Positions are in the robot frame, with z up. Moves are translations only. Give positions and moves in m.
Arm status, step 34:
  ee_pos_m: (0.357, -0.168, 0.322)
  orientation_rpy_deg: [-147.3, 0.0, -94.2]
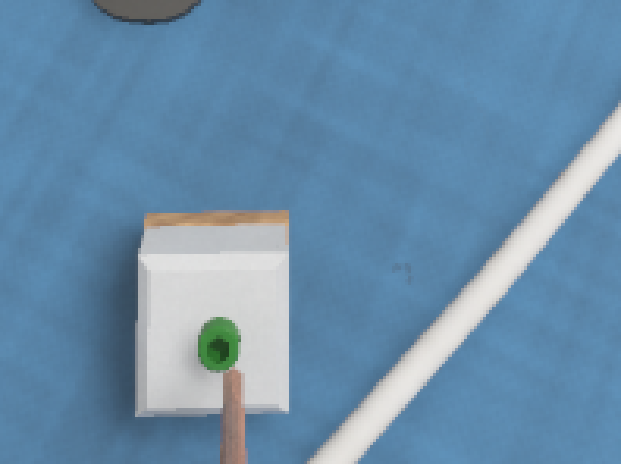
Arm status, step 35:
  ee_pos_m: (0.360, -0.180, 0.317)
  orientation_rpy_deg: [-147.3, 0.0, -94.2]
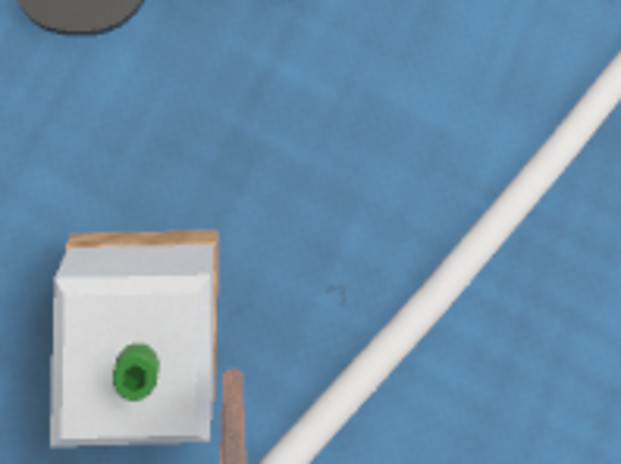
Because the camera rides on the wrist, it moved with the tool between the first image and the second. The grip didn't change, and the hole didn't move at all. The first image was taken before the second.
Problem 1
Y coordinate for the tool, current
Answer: -0.180
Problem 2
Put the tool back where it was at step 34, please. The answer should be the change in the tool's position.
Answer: (-0.003, 0.012, 0.005)
